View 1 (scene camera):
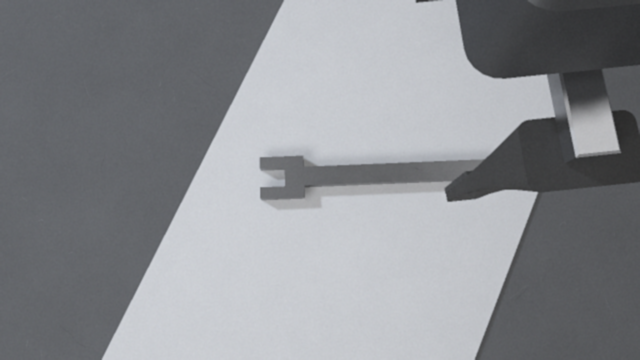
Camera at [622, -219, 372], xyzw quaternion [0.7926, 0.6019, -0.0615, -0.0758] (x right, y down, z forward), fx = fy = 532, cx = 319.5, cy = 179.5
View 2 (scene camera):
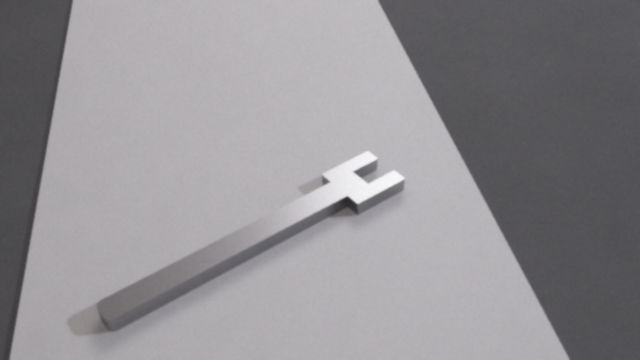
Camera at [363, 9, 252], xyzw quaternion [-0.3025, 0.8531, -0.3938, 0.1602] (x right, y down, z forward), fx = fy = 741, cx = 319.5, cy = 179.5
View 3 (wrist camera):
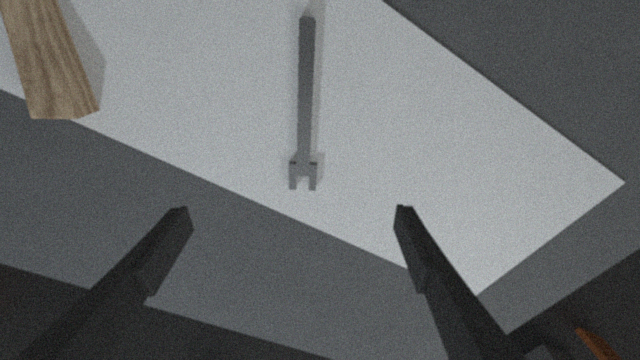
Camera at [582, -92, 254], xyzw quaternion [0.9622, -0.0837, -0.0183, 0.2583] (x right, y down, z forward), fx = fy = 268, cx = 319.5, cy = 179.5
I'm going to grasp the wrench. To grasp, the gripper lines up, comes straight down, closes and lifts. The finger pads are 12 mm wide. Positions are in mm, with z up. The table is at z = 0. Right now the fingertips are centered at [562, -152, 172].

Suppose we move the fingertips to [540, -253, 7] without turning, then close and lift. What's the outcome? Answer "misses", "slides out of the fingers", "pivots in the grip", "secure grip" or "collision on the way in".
misses
